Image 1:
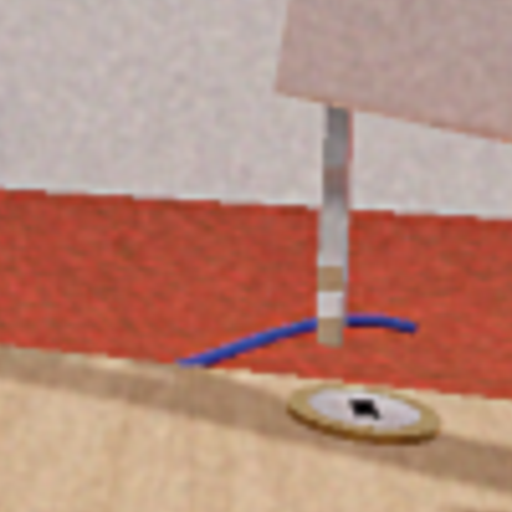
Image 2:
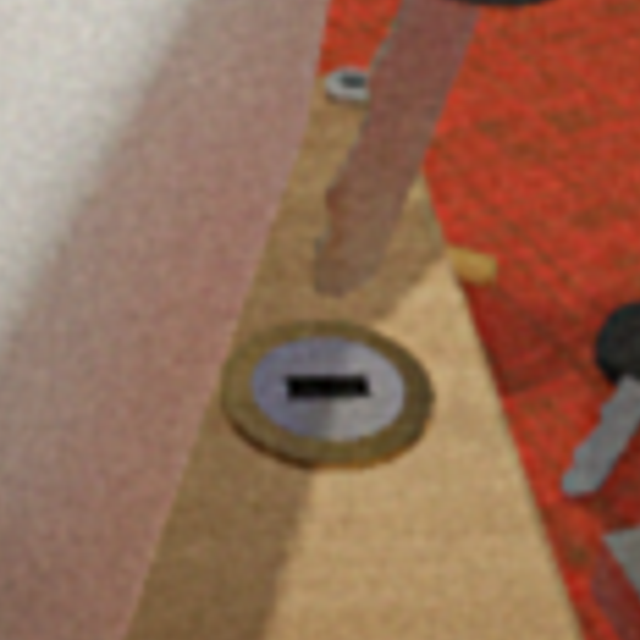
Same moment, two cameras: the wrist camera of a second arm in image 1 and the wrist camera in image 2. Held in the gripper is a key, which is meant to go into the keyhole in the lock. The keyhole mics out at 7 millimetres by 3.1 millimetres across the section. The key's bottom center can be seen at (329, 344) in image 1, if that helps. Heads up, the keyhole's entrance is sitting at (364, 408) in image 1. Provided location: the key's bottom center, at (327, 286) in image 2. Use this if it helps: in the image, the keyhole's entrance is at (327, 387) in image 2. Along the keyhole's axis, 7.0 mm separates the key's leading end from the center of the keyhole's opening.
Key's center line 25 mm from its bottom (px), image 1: (338, 125)
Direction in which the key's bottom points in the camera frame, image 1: [-0.05, 0.99, -0.10]
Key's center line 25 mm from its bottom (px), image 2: (426, 28)
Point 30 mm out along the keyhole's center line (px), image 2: (358, 86)
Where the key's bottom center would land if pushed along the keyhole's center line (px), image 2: (321, 348)
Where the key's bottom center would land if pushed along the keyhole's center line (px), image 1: (321, 403)
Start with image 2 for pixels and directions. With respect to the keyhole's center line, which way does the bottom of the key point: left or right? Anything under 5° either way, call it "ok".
Left
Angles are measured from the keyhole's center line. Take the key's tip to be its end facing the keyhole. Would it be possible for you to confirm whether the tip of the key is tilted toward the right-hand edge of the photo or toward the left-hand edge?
It is tilted toward the left-hand edge.
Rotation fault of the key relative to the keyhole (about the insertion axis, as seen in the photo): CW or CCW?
CW
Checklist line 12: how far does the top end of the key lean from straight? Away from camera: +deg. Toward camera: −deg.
6°
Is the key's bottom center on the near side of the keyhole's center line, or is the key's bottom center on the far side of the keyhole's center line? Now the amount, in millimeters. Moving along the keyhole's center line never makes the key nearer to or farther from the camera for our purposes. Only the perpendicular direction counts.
Far side, 5 mm
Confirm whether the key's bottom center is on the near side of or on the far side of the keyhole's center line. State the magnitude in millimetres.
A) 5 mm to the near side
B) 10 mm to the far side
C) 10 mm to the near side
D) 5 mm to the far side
D
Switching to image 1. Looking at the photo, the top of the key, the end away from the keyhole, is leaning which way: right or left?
left
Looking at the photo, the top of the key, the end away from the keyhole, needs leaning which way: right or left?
right
